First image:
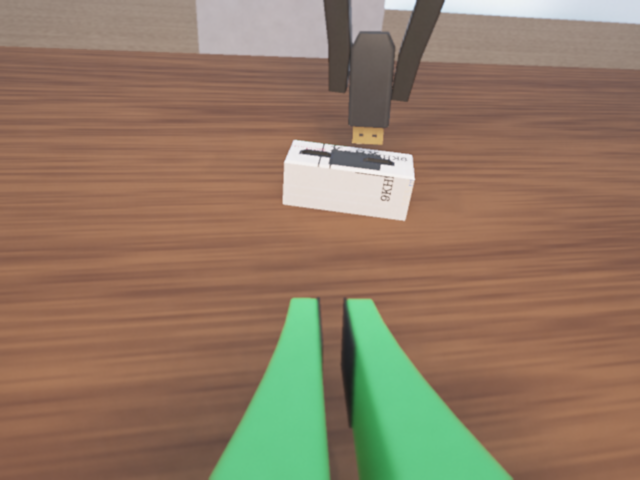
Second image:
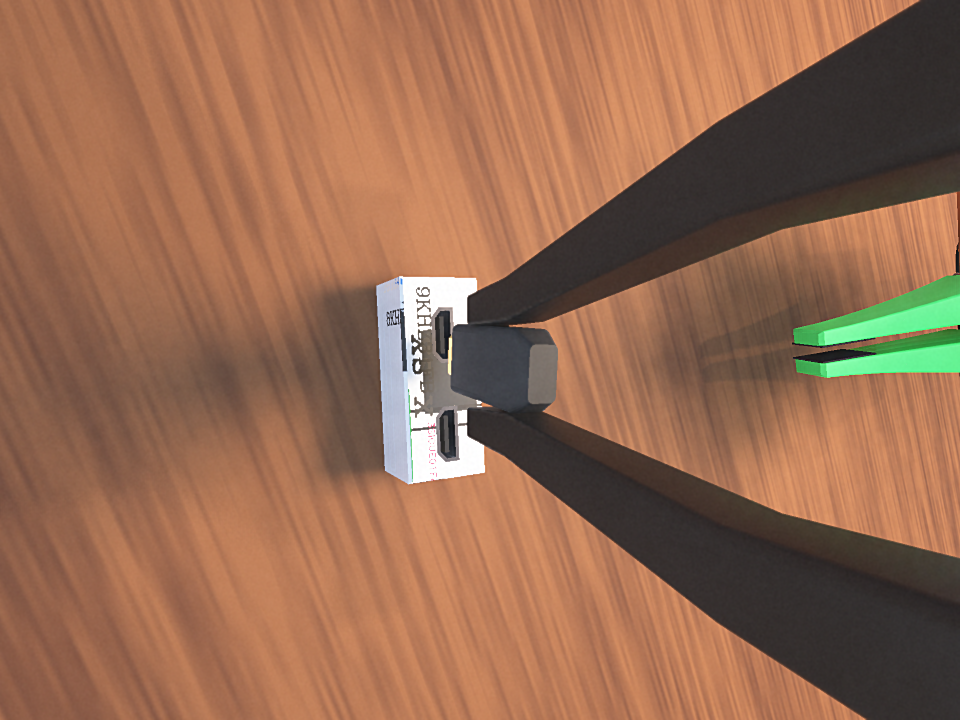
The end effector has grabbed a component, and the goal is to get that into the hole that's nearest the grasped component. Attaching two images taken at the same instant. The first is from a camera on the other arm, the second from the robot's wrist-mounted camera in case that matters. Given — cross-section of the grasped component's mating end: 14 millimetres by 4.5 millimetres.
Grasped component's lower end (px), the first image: (367, 142)
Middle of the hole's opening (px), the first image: (377, 161)
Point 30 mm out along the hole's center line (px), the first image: (388, 100)
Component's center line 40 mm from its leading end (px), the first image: (372, 53)
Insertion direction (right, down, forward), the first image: [-0.08, 0.81, 0.59]
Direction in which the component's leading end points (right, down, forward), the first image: [0.00, 0.84, 0.55]
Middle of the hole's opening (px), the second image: (443, 334)
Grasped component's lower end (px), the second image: (455, 355)
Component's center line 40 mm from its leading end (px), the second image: (523, 370)
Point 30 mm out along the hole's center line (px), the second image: (489, 330)
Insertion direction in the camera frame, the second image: [-0.45, 0.00, 0.89]
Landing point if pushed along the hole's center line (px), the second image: (443, 355)
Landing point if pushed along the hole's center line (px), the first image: (365, 159)
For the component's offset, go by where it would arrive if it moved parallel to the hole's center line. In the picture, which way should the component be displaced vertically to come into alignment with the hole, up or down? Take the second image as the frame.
Up
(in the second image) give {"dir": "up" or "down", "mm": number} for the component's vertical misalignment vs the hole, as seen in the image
{"dir": "down", "mm": 6.2}
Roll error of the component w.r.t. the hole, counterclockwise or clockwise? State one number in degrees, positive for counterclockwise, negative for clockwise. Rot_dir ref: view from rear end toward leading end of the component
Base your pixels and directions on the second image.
-3
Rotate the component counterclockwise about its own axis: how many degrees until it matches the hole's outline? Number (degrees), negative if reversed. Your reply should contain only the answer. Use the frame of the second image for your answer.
3
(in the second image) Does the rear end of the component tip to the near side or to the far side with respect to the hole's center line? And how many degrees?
Near side, 2 deg
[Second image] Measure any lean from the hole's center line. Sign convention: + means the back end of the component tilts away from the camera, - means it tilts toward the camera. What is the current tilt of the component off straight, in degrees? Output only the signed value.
-2
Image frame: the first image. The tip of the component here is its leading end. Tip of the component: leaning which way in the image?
Right
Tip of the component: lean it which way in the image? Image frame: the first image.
Left
